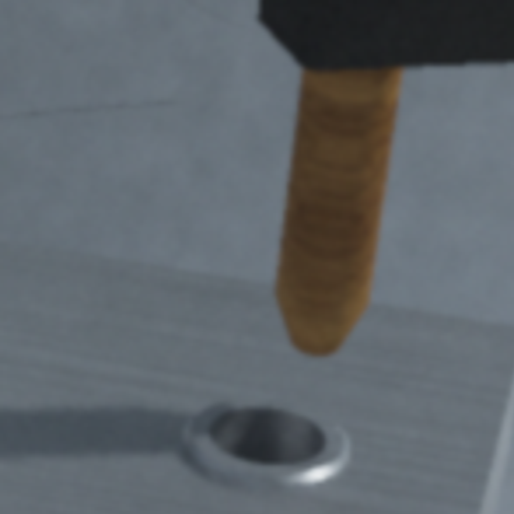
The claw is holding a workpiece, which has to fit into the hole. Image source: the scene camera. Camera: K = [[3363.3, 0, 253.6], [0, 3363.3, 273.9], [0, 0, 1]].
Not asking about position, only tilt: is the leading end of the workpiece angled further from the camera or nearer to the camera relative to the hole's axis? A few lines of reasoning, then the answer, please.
Leading end at (315, 342)
10 mm back along its center line: (333, 210)
If it were straight, that would be at (332, 202)
The difference has a component of 7.7 px nearer to the camera
At about 6.68 px/mm, that's 7.7 / 6.68 = 1.2 mm
Its top leans asin(1.2 / 10) = 7° that way, so its leading end points further from the camera
=> further
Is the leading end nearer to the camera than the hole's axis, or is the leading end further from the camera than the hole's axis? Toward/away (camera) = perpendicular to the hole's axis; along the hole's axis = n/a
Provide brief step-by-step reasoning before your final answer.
Leading end at (315, 342), hole at (267, 435)
Gap along the axis ≈ 5.6 mm
Pushed straight in, it lands at (306, 418)
Its miss has a component of 21.8 px further from the camera
Scale that way ≈ 7.42 px/mm
Offset = 21.8 / 7.42 = 2.9 mm
=> further
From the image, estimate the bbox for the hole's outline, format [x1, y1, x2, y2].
[208, 407, 326, 465]
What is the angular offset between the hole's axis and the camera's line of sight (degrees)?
61°
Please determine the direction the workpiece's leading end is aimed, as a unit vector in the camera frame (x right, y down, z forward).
[-0.10, 0.83, 0.54]
